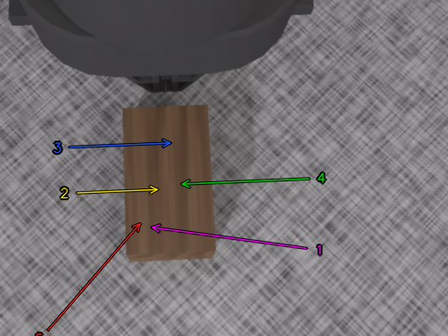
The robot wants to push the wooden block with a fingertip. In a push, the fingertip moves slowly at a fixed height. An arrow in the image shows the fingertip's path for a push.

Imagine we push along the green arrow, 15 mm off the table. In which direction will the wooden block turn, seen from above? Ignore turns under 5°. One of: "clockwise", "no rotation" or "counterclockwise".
no rotation
